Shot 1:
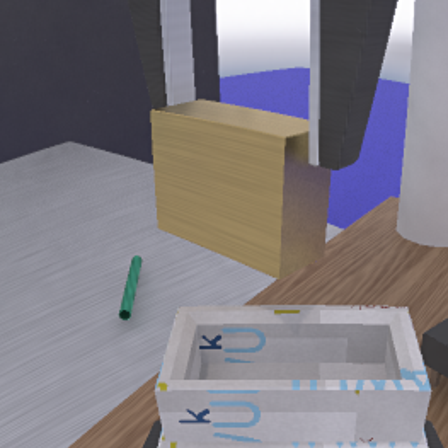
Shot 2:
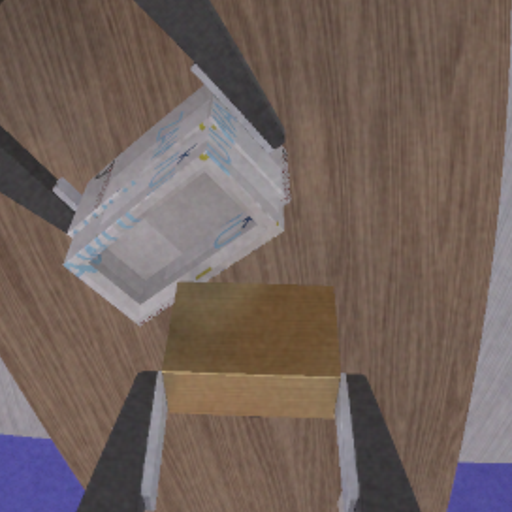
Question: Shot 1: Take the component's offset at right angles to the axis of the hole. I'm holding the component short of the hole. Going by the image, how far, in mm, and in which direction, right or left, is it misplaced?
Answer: 10.6 mm, left

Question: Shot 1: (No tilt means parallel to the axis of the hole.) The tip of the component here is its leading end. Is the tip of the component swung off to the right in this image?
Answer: No.

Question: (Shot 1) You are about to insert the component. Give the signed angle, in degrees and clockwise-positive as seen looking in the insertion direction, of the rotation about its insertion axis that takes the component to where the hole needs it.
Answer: -40°

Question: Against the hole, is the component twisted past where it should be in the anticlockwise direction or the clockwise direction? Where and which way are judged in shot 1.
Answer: clockwise

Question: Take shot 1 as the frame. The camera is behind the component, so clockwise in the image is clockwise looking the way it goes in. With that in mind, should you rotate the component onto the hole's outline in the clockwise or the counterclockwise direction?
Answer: Rotate it in the counterclockwise direction.

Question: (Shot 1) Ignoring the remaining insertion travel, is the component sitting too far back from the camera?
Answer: Yes.
